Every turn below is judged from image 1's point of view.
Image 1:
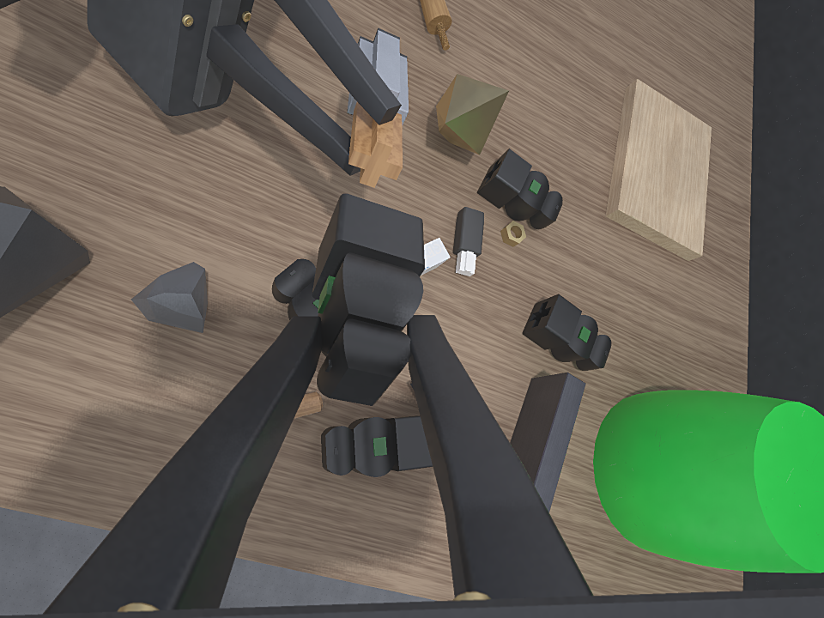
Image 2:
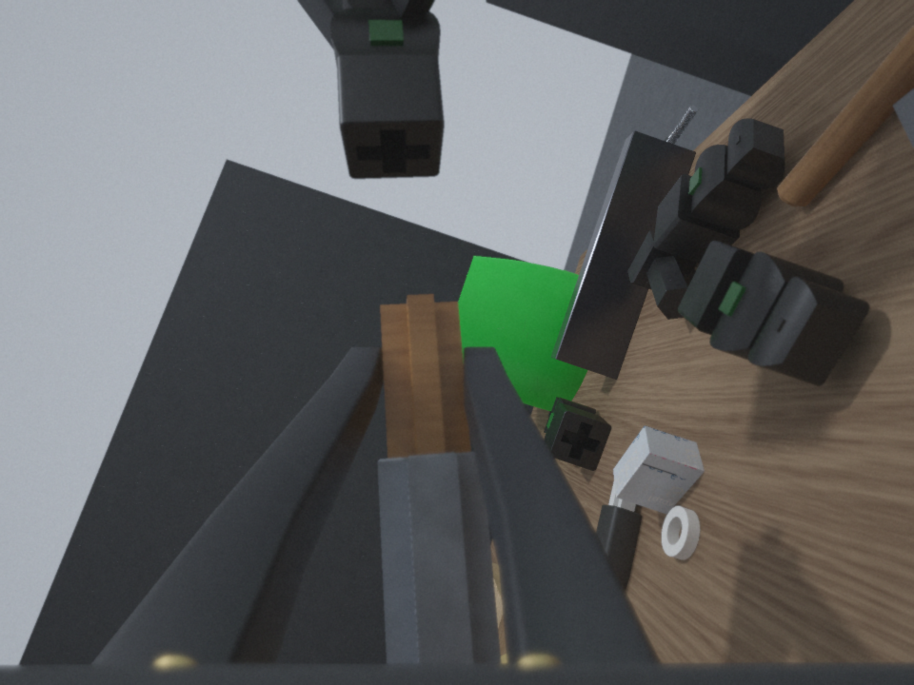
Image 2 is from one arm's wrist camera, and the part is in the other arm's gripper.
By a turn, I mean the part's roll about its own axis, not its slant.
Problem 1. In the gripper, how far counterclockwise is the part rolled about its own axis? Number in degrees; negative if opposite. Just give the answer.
-23

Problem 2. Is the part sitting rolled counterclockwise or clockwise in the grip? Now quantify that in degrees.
clockwise, 23°
